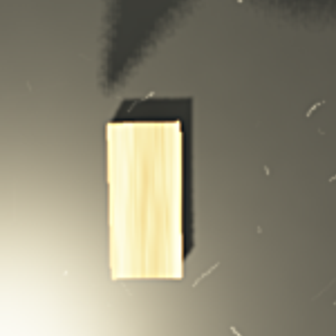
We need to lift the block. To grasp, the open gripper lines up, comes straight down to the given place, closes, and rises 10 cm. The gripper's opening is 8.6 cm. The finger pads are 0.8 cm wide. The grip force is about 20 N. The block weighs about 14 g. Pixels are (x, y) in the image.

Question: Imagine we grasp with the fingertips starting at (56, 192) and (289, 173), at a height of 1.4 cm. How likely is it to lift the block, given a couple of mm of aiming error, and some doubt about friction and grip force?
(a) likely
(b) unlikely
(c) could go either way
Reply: c
